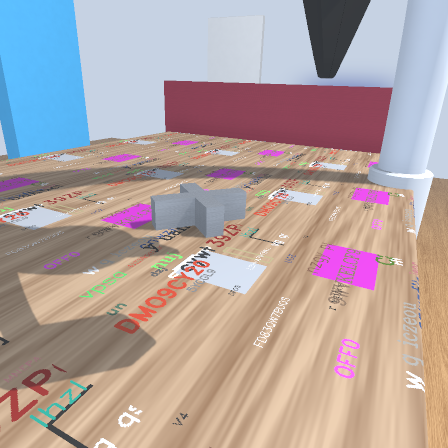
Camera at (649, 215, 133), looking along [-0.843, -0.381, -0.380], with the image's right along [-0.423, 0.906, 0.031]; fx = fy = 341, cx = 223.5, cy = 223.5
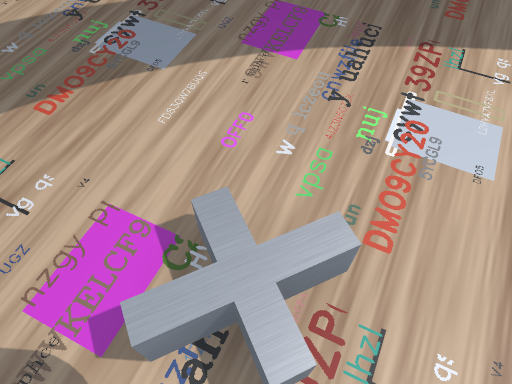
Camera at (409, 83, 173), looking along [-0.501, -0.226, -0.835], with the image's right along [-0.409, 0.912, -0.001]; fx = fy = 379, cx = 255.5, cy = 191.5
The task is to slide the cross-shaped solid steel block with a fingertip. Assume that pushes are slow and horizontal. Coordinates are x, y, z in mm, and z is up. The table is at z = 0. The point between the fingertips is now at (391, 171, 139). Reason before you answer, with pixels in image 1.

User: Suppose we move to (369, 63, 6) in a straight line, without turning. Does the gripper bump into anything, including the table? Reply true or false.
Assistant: Path of the gripper's tip: (325, 78) to (201, 219)
Height above the table: 139 mm to 6 mm
After 142 mm, a finger hits the cross-shaped solid steel block at (214, 203).
Answer: true
